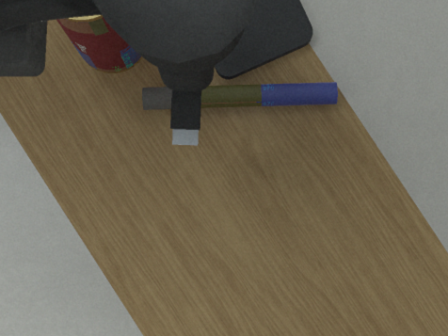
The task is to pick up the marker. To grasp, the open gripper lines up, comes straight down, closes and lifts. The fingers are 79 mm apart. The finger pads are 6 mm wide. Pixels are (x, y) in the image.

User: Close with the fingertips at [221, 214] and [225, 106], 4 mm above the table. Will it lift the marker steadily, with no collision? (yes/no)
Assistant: no
